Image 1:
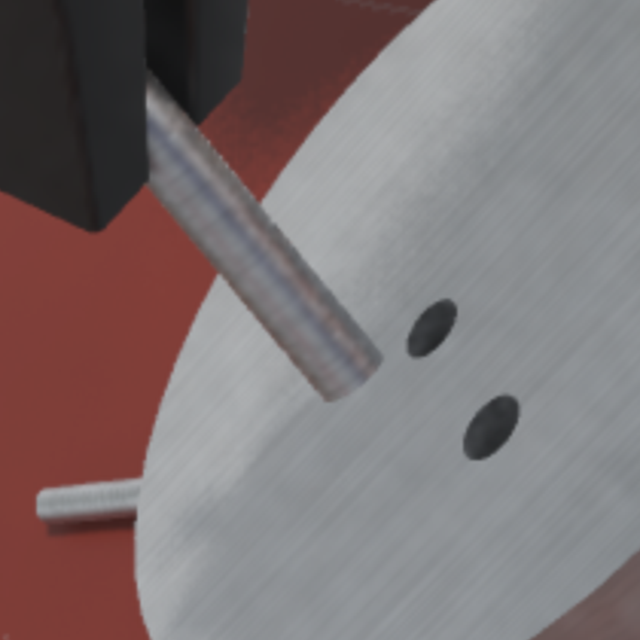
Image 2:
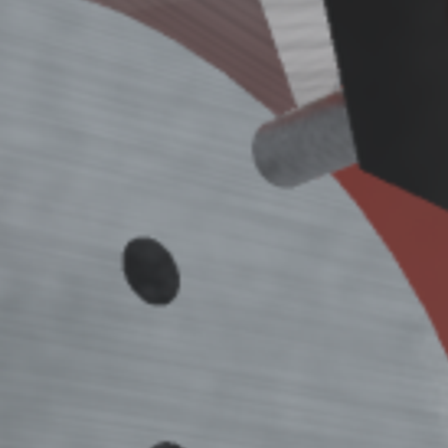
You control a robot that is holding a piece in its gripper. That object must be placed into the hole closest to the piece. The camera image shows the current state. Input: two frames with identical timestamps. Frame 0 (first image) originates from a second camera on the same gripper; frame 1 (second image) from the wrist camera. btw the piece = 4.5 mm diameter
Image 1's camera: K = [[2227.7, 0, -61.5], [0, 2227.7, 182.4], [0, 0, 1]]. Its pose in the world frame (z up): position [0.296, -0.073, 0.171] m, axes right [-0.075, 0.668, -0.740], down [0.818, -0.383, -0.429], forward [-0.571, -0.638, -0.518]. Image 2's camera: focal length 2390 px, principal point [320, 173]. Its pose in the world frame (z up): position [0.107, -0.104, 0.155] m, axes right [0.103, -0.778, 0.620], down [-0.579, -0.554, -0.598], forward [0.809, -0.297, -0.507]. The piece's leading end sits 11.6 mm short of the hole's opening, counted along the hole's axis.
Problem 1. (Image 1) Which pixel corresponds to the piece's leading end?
[352, 377]

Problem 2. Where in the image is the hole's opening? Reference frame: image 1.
[491, 427]

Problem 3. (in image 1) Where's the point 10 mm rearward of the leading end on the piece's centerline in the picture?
[248, 250]

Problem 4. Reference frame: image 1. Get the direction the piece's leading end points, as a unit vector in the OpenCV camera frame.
[0.64, 0.76, 0.13]

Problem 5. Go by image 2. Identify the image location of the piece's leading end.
[282, 153]

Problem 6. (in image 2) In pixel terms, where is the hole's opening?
[151, 271]

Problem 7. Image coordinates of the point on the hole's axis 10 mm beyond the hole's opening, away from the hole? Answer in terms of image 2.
[253, 215]

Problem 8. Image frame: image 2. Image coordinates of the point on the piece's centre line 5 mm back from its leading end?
[325, 135]

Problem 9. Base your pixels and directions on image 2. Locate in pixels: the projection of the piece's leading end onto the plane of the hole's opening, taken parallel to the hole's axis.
[164, 220]

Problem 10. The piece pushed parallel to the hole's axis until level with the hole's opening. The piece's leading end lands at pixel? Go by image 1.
[491, 476]

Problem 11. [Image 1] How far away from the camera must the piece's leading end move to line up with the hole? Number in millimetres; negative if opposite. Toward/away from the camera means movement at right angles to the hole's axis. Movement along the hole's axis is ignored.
+3.4

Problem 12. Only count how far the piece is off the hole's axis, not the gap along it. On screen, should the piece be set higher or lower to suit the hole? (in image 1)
higher

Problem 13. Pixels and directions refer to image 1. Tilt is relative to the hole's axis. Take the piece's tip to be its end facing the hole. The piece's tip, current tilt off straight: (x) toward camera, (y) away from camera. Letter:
x

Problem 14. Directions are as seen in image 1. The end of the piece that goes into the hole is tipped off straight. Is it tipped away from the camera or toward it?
toward

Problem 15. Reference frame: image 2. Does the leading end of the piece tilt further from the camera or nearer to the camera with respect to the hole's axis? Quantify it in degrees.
Further, 16.5°
